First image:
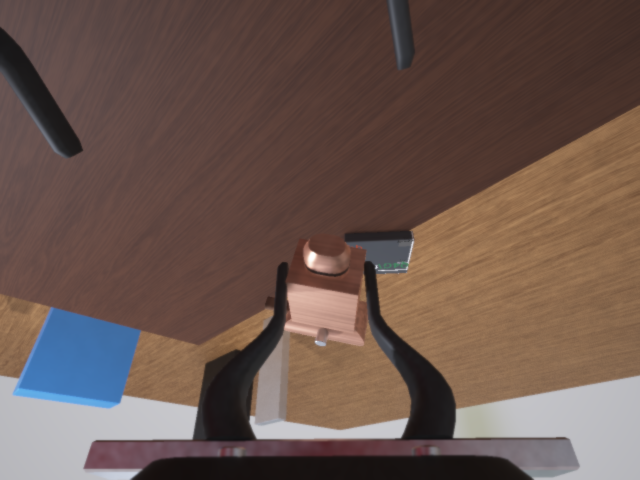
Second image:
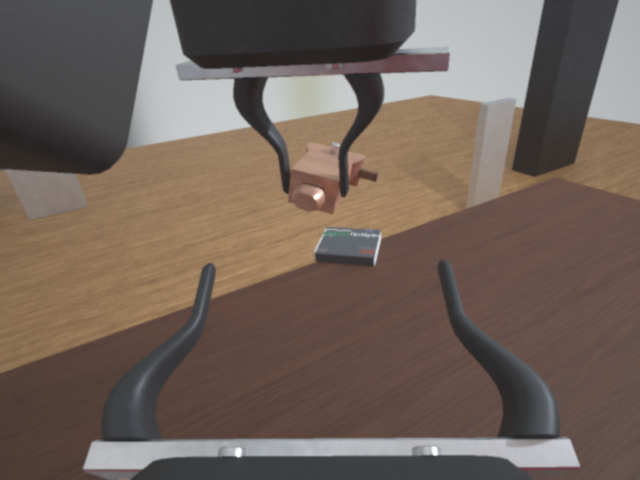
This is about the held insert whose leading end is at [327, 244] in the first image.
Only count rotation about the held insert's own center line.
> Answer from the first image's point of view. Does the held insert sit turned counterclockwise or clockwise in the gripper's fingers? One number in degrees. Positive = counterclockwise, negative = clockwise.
-13

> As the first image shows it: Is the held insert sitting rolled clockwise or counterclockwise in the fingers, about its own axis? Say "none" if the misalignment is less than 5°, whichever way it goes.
Clockwise
